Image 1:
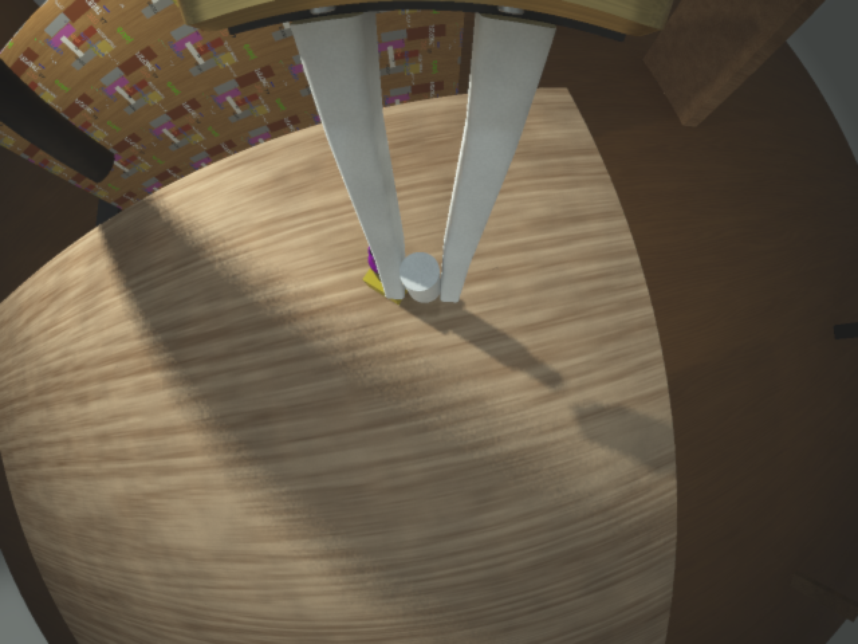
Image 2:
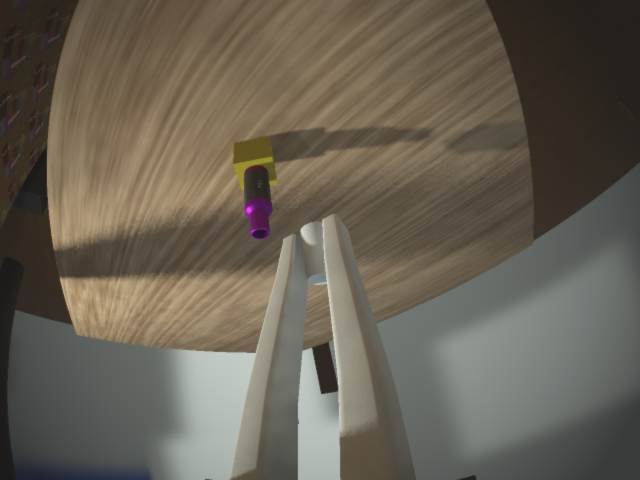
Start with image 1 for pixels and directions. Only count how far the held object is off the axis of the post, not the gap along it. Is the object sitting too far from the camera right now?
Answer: No
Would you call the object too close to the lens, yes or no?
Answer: Yes
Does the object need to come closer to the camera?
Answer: No.
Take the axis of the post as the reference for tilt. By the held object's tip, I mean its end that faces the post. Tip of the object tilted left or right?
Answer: Right
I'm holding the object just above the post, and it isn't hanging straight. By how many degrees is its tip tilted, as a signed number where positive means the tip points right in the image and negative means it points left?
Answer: 3°
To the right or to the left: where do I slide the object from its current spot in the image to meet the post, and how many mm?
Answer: To the left, 16 mm
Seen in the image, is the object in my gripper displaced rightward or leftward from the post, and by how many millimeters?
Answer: Rightward, 16 mm
